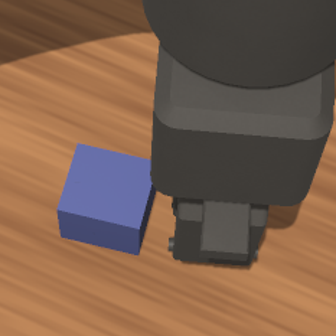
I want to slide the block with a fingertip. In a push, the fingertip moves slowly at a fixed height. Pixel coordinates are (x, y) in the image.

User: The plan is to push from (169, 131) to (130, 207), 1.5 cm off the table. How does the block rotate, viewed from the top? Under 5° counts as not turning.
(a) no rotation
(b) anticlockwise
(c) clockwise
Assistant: c
